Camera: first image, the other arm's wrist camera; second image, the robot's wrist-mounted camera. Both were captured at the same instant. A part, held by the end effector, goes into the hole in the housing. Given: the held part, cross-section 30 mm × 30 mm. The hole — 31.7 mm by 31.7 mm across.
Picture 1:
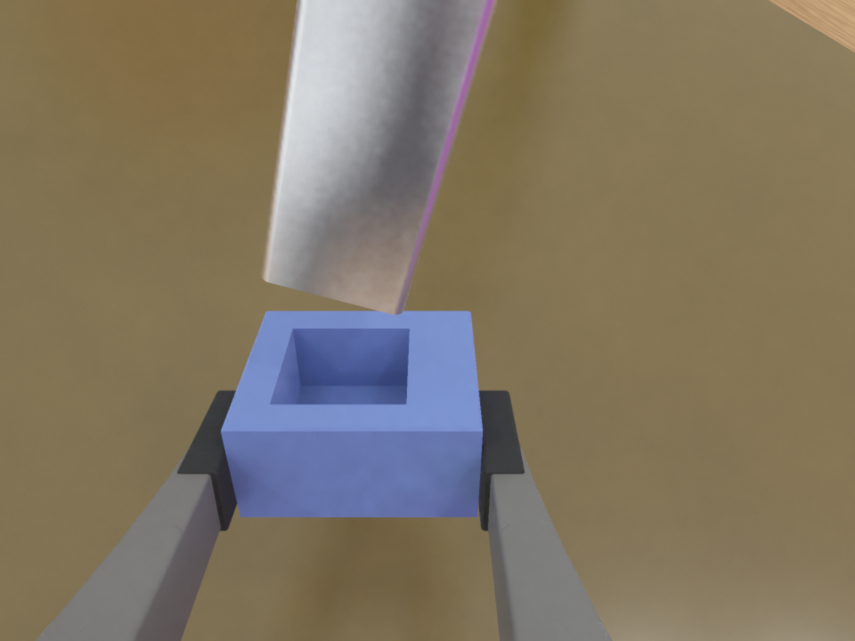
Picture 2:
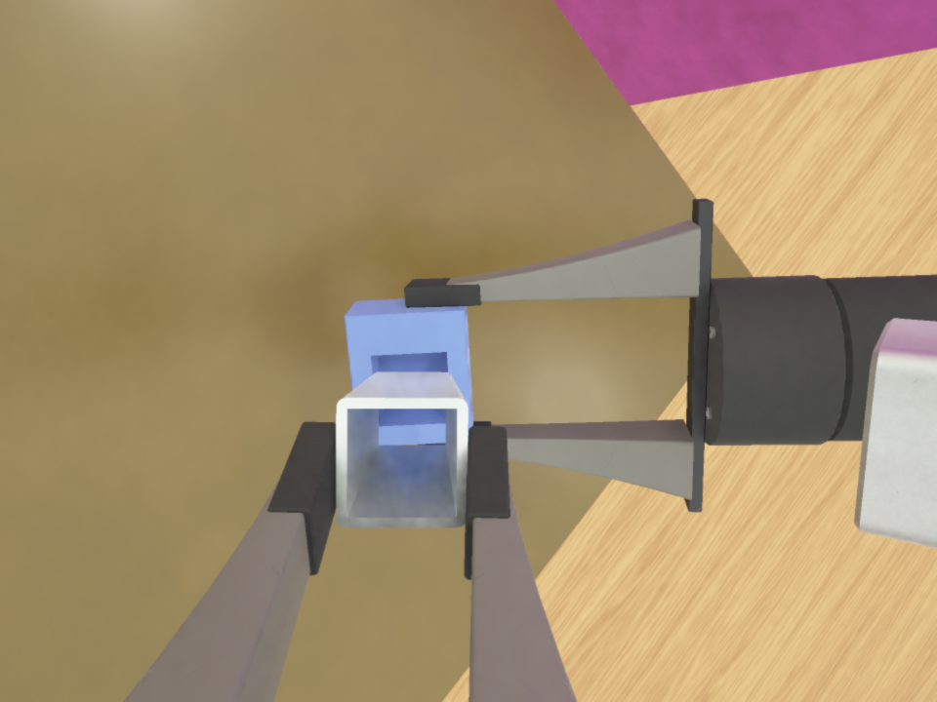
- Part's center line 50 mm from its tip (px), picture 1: (395, 29)
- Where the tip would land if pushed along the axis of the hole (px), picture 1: (352, 371)
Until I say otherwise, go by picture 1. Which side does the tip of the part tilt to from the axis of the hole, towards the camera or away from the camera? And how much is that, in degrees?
Away, 7°
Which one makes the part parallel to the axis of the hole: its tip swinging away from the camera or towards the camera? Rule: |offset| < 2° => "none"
Towards
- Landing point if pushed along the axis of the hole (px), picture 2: (419, 384)
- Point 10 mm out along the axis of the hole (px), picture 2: (409, 398)
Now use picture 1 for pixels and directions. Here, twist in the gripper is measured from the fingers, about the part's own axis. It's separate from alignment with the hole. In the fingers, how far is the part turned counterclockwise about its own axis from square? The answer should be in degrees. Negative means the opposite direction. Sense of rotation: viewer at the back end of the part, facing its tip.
1
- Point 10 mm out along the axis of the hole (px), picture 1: (342, 330)
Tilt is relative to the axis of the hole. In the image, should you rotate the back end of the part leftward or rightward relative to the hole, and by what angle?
Leftward, 14°
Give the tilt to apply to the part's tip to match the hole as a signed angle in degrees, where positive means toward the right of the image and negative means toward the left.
+14°
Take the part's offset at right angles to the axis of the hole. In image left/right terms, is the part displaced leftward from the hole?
No
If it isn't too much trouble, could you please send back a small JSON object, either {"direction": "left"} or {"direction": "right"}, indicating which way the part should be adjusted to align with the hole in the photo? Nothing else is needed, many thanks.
{"direction": "left"}
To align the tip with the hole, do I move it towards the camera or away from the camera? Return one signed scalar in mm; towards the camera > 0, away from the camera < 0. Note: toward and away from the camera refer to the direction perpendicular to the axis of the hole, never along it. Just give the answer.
-3.7
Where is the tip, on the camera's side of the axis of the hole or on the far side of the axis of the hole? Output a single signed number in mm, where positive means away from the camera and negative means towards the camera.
-3.7
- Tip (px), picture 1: (344, 259)
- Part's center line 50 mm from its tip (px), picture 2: (408, 429)
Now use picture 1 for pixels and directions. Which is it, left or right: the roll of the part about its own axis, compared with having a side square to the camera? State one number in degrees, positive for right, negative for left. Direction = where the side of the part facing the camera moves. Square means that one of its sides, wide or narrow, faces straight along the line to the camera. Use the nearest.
-3
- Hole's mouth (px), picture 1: (345, 363)
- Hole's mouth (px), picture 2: (411, 389)
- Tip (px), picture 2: (412, 411)
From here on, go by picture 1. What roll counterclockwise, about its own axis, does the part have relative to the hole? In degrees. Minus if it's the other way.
-4
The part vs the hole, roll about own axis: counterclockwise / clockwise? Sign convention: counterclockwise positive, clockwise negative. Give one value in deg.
-4
